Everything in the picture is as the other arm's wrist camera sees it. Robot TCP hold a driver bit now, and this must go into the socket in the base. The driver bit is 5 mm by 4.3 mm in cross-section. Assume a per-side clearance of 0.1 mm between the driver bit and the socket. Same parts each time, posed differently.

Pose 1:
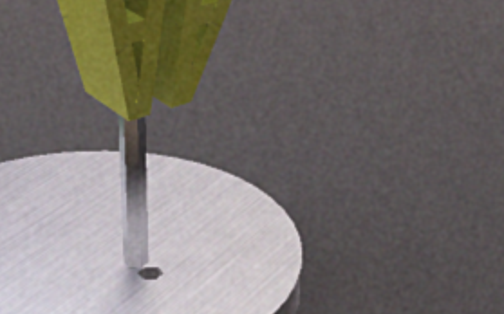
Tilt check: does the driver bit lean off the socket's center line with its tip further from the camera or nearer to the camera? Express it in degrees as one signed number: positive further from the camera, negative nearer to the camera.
-3
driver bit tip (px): (136, 263)
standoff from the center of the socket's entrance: 1.0 mm

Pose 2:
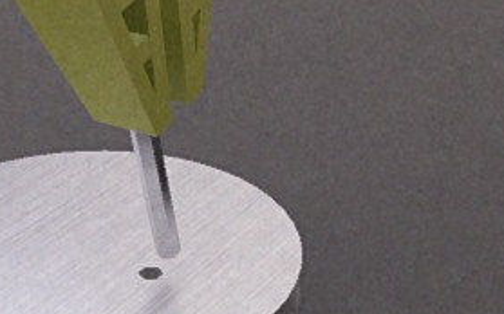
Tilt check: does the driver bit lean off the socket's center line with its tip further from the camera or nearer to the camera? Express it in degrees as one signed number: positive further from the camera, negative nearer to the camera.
11
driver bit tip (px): (168, 252)
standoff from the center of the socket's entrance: 4.3 mm

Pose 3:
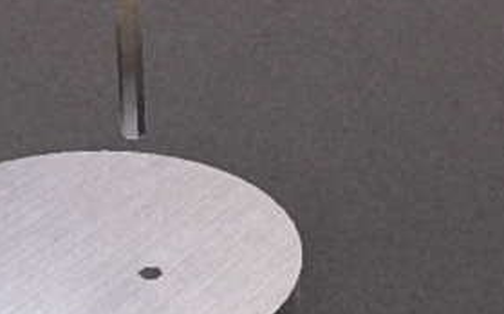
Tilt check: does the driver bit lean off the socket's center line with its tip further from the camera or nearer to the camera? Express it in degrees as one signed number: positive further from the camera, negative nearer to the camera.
0
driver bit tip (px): (133, 134)
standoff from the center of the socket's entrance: 19.3 mm

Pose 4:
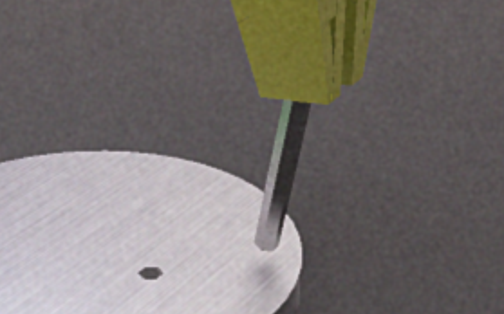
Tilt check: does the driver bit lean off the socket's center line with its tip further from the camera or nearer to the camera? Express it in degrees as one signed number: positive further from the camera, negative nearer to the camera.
3
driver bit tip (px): (265, 245)
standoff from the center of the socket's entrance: 2.8 mm

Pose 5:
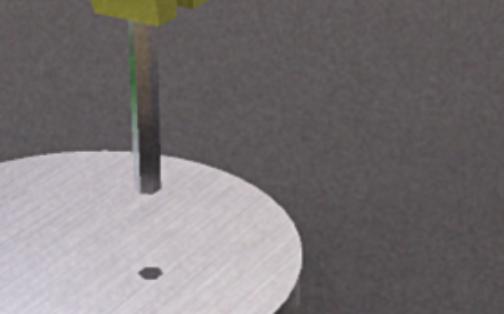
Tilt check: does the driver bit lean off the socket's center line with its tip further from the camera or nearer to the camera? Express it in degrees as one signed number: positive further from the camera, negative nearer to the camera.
0
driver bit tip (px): (148, 190)
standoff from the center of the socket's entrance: 18.2 mm

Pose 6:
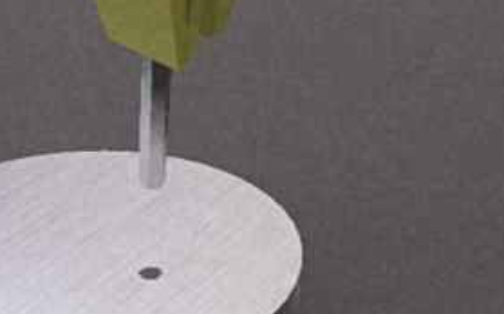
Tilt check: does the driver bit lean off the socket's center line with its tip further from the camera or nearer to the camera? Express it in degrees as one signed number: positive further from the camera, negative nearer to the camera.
19
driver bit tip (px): (152, 182)
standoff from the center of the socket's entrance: 21.0 mm

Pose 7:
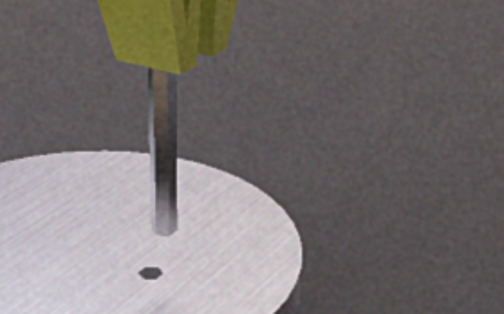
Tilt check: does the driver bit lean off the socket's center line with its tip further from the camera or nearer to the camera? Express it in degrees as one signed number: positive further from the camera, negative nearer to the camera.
-1
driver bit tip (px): (164, 231)
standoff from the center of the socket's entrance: 10.6 mm

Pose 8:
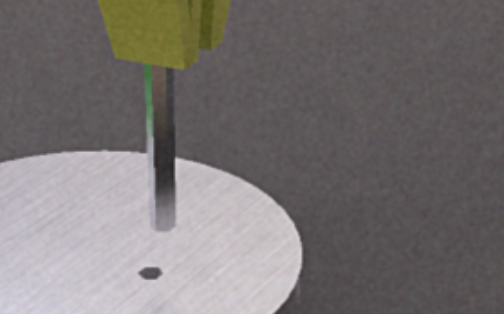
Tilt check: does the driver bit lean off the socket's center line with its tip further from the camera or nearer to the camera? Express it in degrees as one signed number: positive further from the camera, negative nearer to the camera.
0
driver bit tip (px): (163, 227)
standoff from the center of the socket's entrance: 11.4 mm
